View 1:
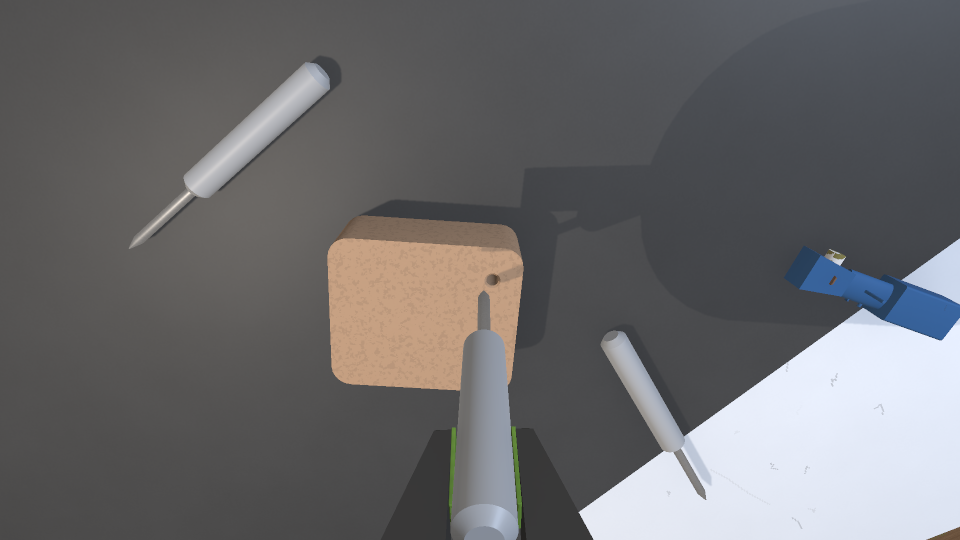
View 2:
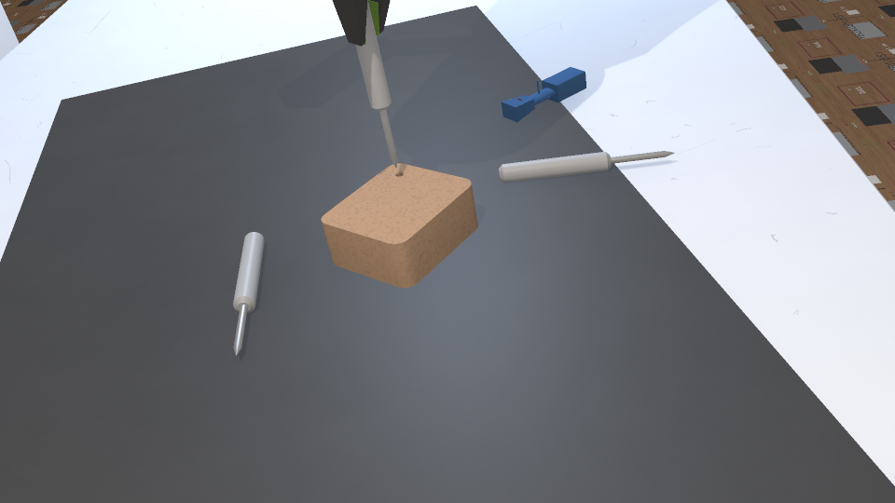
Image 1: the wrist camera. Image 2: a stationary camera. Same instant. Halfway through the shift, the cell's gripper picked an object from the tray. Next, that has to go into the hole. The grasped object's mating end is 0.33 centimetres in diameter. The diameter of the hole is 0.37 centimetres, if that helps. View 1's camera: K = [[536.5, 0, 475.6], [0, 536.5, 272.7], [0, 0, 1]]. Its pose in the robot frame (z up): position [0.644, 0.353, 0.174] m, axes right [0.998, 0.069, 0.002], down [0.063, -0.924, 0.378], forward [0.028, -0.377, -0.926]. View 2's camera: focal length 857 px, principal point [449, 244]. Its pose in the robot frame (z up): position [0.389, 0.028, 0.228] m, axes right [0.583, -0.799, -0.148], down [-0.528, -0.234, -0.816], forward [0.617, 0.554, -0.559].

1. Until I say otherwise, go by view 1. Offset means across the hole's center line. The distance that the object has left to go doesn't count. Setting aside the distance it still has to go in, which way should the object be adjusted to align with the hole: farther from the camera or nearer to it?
Nearer

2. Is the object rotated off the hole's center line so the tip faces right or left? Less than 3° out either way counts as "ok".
ok

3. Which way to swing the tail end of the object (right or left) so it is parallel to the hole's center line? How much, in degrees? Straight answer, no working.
Right, 0.8°

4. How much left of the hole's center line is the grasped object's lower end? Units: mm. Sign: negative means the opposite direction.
2.8

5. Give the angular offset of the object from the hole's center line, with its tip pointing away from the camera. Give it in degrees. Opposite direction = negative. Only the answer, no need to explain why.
1.2

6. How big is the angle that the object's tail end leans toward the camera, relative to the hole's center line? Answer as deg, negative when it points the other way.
1.2

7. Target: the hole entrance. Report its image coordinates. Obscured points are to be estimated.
[492, 280]

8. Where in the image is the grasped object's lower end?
[483, 291]

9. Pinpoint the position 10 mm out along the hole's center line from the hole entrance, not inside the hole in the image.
[493, 294]

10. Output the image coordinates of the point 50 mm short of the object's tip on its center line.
[484, 384]

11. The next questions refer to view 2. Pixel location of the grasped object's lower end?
[396, 167]

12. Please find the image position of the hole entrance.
[399, 174]

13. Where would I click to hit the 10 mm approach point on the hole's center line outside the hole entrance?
[396, 156]

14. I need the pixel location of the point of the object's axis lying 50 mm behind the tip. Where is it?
[373, 72]

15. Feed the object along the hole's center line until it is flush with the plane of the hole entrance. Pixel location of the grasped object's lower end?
[398, 177]

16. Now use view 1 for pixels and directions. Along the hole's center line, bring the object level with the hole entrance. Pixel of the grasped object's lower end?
[483, 284]
